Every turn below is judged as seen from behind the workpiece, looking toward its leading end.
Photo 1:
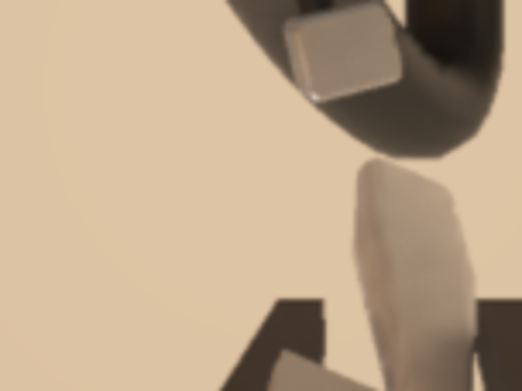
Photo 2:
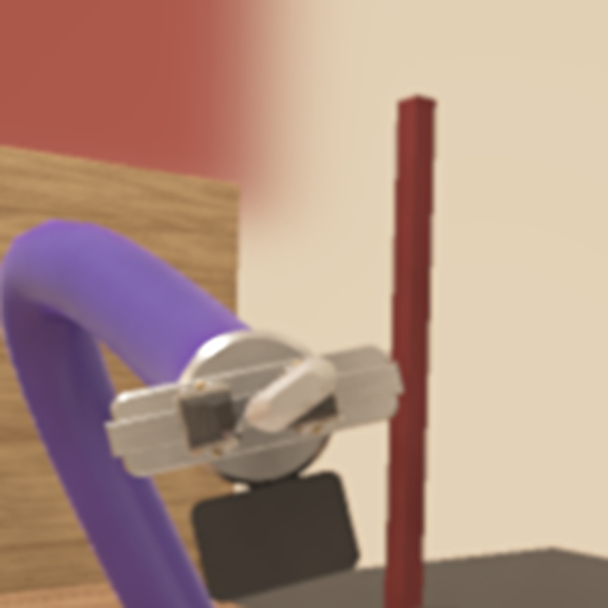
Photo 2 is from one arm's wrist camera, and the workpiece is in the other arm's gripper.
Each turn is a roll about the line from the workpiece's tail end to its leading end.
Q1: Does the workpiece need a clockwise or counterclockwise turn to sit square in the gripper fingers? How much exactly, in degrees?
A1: Counterclockwise, 24°
